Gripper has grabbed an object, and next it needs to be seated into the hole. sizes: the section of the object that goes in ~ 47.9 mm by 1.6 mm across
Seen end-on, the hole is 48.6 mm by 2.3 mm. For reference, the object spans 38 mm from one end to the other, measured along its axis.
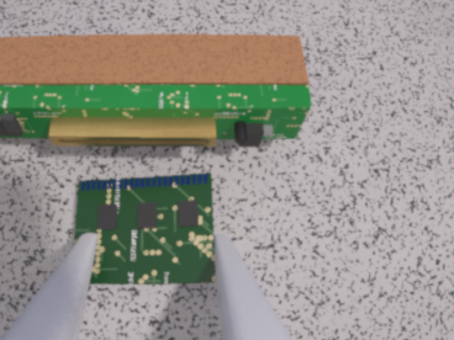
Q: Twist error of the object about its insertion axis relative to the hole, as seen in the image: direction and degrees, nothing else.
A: counterclockwise 10°

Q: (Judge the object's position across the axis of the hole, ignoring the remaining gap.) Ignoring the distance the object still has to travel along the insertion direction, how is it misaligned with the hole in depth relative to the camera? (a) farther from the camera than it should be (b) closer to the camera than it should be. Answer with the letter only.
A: a

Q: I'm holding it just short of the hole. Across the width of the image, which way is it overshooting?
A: To the right.

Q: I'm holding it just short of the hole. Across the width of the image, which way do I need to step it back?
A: To the left.

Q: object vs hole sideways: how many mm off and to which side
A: 4.4 mm, right

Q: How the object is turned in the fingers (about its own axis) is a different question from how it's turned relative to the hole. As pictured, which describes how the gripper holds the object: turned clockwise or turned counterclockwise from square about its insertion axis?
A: It's held turned counterclockwise from square.

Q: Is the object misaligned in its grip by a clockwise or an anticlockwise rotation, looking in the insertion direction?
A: Anticlockwise

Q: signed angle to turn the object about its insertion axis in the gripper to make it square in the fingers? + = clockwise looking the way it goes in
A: +10°
